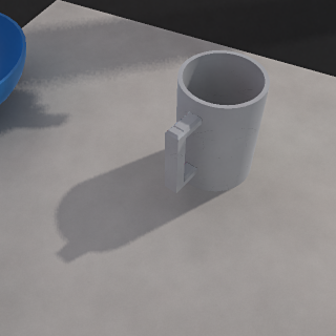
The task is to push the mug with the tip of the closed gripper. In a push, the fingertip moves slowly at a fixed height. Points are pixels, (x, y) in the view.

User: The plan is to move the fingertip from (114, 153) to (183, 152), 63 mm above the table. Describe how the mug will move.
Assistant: It slides, and turns counterclockwise by about 20° (seen from above).
